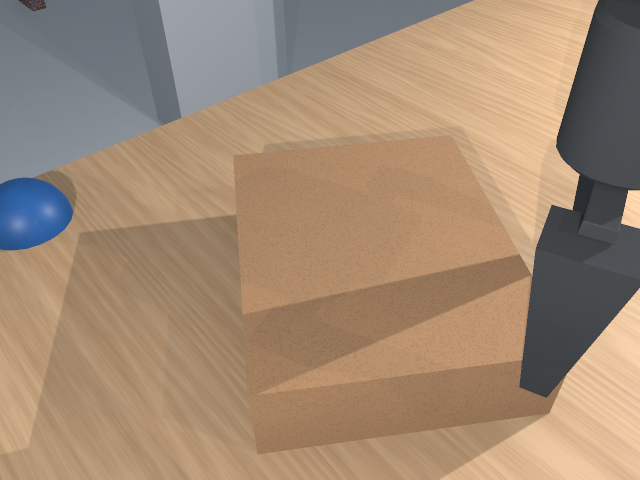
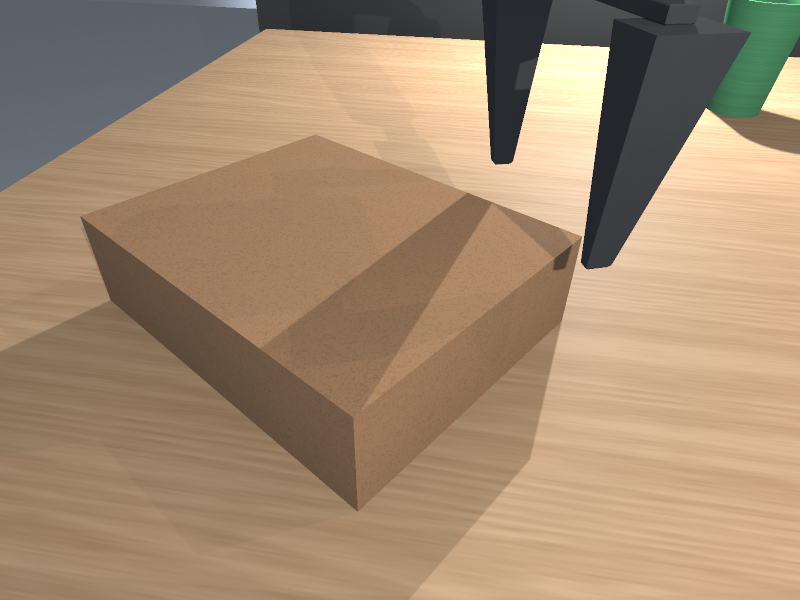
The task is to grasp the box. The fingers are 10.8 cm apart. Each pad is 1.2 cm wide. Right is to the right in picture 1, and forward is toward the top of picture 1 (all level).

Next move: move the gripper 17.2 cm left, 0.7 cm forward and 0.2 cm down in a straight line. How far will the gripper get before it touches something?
All the way
